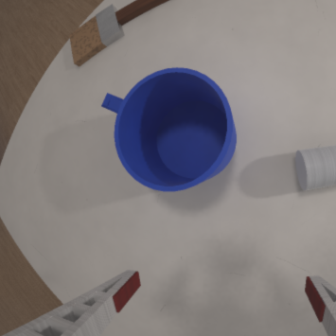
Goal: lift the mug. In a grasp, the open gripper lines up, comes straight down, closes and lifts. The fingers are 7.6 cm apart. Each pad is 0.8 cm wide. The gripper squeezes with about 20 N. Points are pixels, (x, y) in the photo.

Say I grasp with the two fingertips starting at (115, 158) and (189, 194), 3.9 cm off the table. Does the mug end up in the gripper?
No
